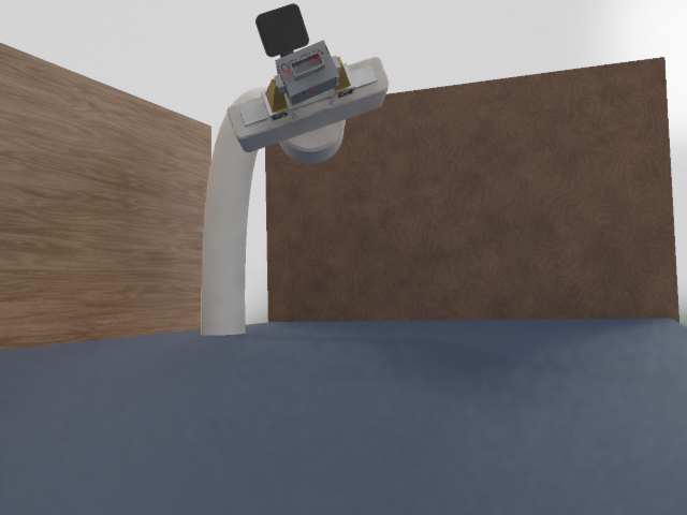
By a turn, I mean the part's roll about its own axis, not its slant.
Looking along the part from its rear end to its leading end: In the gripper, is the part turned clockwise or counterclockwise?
clockwise

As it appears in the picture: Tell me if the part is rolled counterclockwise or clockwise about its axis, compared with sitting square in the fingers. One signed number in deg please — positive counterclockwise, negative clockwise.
4.2
